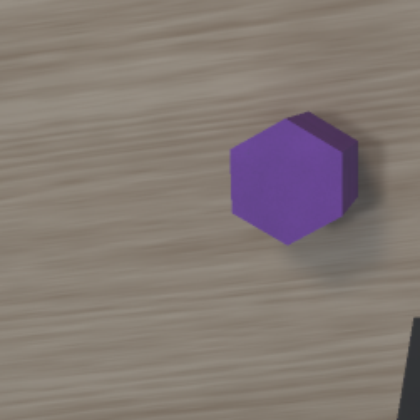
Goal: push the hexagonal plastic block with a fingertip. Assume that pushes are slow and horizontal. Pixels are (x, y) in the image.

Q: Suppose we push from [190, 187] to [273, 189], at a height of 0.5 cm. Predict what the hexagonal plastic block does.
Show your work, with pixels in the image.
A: In the image, it goes mostly right.
The center of mass is at [298, 174]. Projected to the push's height, it's at [306, 169].
The push's line passes below the center of mass.
Pushing right, below the center of mass, turns it counterclockwise.
Answer: It slides, and turns counterclockwise by about 25° (seen from above).
